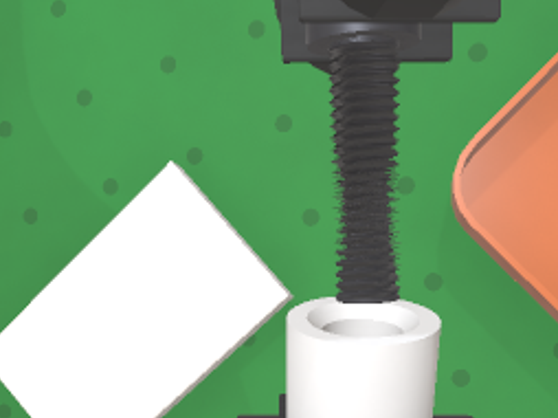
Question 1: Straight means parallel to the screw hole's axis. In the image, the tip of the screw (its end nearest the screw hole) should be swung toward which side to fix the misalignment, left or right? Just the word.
left

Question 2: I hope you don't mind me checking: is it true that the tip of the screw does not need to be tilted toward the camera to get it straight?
Yes

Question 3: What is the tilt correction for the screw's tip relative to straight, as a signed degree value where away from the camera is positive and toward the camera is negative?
+10°

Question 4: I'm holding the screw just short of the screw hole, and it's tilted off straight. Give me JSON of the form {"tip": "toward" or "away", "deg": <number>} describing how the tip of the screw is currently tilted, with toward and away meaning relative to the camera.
{"tip": "toward", "deg": 10}
